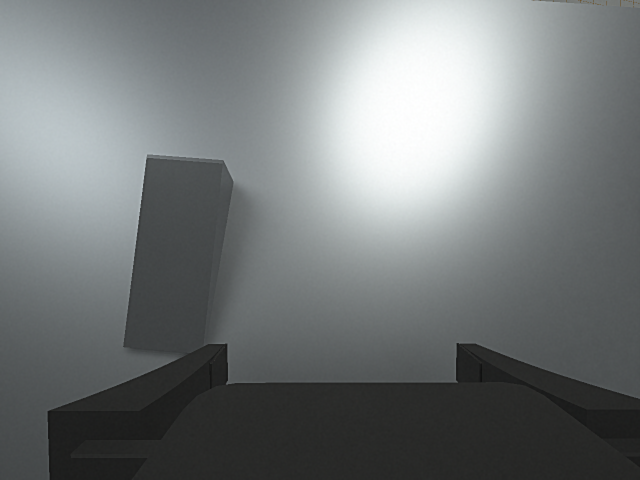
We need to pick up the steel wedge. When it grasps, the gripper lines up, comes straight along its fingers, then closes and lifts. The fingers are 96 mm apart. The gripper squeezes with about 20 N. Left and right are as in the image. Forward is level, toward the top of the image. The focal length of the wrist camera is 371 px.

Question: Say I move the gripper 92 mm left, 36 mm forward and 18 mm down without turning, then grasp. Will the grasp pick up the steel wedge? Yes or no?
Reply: No
